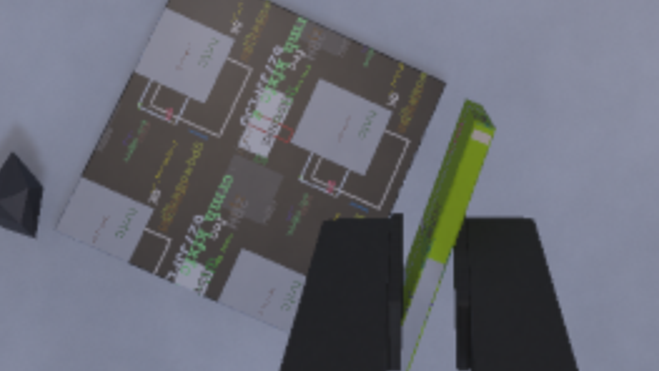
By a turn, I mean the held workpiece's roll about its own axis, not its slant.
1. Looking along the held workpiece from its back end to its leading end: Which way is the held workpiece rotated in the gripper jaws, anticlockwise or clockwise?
Clockwise
